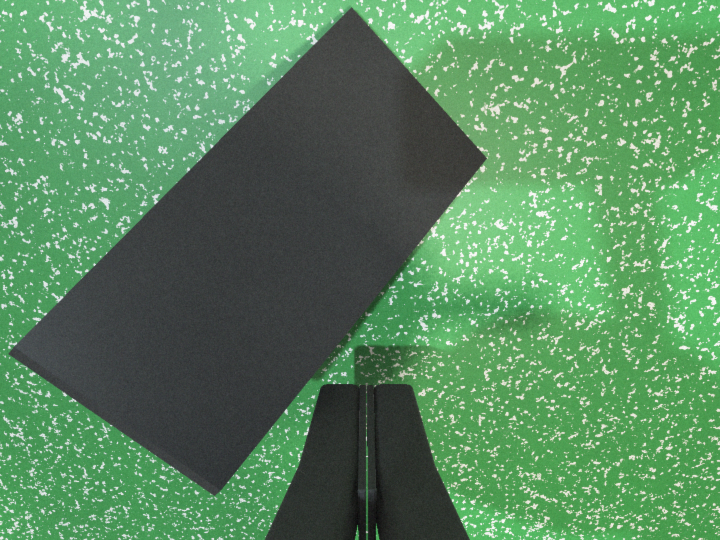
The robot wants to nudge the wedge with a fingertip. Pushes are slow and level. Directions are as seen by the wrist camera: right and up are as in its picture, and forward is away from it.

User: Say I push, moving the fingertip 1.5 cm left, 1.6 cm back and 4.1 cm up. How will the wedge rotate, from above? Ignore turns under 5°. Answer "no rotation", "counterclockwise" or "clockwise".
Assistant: counterclockwise
